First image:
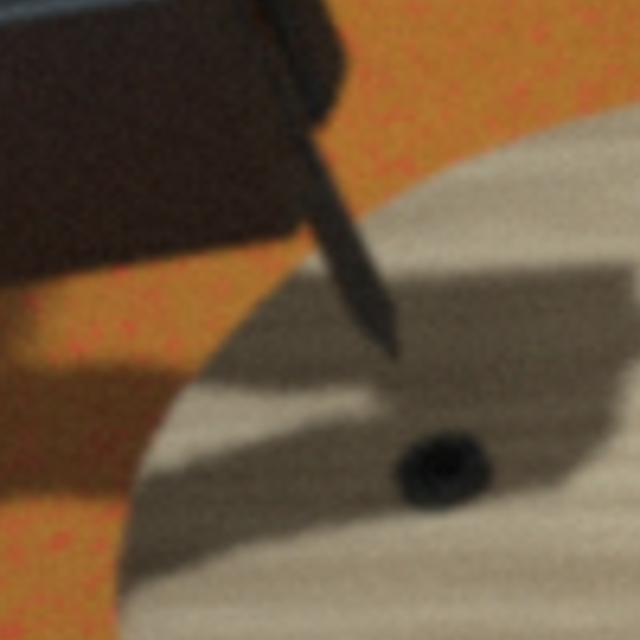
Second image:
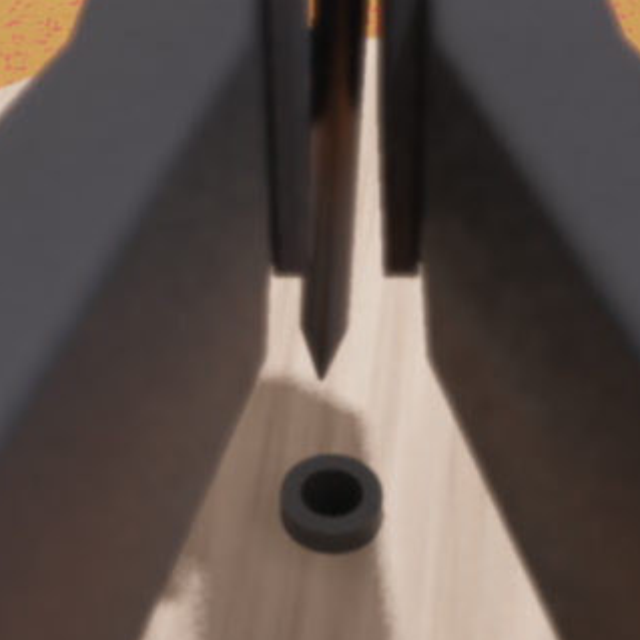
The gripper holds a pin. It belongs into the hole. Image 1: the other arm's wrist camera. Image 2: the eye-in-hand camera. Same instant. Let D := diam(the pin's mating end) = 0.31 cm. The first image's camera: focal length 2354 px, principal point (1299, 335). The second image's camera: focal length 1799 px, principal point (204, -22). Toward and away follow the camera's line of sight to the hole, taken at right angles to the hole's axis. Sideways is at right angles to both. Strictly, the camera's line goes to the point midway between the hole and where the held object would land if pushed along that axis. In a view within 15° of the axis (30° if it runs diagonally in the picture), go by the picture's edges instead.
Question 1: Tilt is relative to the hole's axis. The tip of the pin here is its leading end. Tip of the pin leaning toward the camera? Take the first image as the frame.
No
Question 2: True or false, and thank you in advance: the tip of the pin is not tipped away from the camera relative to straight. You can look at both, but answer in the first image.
False
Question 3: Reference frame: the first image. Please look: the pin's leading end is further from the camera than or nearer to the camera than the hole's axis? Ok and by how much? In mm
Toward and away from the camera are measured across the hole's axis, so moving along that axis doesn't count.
Further, 0.6 mm
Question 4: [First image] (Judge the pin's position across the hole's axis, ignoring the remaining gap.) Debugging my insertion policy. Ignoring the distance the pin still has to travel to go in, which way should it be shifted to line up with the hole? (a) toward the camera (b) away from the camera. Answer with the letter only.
a
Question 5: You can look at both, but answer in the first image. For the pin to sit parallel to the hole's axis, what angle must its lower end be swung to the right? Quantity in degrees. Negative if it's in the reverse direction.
-1
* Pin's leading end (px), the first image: (396, 358)
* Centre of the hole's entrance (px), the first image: (439, 463)
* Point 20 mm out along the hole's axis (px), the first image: (349, 266)
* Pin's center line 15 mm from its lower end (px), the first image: (322, 207)
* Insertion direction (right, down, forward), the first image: [0.06, 0.72, 0.69]
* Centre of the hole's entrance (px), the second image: (331, 492)
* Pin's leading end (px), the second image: (321, 378)
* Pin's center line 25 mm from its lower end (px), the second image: (338, 52)
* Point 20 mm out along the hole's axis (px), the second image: (331, 262)
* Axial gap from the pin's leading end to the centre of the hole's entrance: 10.4 mm
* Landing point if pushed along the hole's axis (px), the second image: (321, 492)
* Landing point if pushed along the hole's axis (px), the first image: (440, 457)
